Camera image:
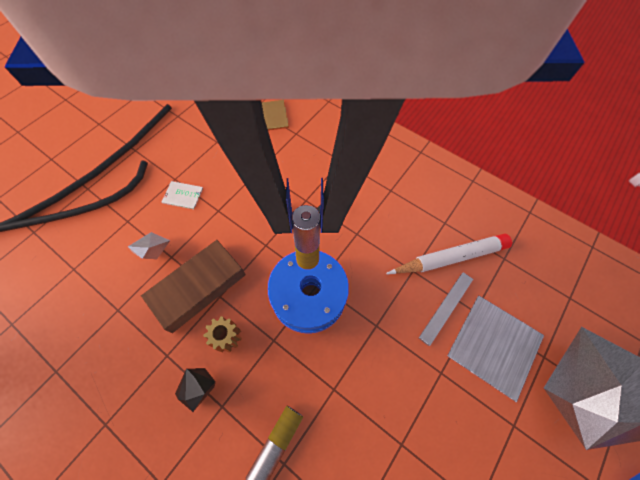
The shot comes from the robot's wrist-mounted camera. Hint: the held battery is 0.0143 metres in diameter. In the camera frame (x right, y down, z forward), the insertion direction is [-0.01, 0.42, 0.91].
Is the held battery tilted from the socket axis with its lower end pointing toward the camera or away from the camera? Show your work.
If it were straight, the held battery would be seen about 21° from end-on
It's seen about 25° from end-on
Its top leans 25 - 21 = 4° away from the camera, so its lower end points toward the camera
Answer: Toward
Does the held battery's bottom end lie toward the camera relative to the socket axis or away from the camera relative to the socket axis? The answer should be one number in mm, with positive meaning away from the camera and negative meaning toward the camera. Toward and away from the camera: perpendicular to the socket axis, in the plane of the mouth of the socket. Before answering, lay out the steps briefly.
Lower end at [307, 259], socket at [310, 285]
Gap along the axis ≈ 47.8 mm
Pushed straight in, it lands at [308, 282]
Its miss has a component of 3.1 px away from the camera
Scale that way ≈ 1.29 px/mm
Offset = 3.1 / 1.29 = 2.4 mm
Answer: 2.4
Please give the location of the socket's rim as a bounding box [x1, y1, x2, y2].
[300, 275, 321, 295]
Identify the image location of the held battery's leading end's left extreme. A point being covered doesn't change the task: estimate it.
[296, 259]
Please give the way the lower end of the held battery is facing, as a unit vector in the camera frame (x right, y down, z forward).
[0.00, 0.47, 0.88]
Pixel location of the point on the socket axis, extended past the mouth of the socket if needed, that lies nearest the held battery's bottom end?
[310, 262]
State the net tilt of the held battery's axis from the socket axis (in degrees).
3
